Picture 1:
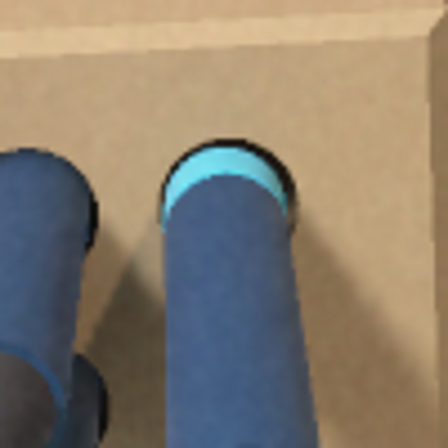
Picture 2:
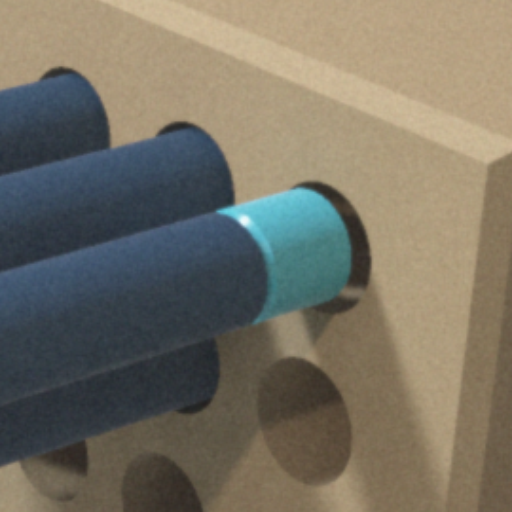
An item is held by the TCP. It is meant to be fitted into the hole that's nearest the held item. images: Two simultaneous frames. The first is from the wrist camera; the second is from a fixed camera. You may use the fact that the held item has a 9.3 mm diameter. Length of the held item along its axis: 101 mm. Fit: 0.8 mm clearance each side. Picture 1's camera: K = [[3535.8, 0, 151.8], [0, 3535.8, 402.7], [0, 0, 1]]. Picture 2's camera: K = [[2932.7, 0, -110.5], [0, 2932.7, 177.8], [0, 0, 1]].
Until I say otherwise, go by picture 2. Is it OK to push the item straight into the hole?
Yes. It's lined up and straight, so slide it straight in.
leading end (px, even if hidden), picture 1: (224, 203)
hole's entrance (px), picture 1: (228, 207)
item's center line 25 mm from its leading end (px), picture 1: (230, 283)
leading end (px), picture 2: (317, 243)
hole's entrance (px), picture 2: (321, 247)
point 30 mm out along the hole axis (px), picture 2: (32, 333)
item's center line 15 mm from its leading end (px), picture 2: (179, 284)
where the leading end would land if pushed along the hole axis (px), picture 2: (319, 242)
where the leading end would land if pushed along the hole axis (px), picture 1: (224, 203)
